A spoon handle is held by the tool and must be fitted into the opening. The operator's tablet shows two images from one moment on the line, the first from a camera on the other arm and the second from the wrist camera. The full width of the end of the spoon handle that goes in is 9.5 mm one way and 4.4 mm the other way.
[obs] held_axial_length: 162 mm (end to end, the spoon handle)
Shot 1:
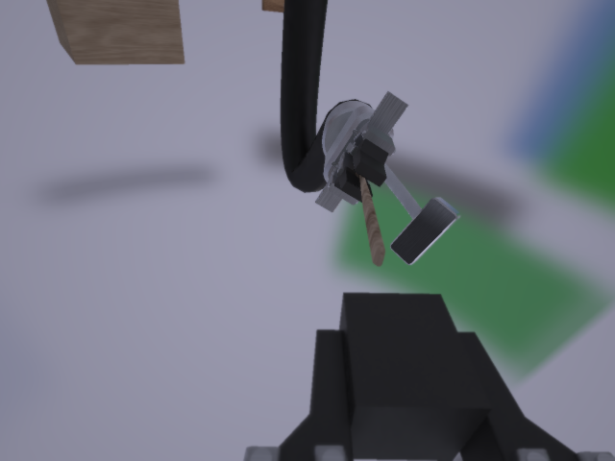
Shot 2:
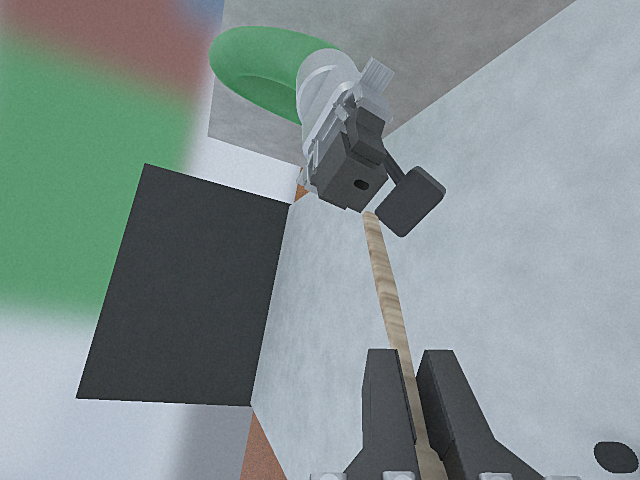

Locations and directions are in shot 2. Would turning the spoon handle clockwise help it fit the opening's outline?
Yes.

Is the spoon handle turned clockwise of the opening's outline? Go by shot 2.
No.

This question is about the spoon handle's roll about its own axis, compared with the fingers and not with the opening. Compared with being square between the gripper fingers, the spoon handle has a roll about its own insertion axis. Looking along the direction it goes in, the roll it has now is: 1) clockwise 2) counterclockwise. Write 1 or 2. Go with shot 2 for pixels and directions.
1

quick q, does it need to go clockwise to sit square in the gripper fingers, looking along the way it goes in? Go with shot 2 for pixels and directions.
no

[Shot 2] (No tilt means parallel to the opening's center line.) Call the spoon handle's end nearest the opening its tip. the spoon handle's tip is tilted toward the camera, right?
no

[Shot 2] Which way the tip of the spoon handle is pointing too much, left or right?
It points too much to the right.

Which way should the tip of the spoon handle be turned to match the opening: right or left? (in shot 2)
Left
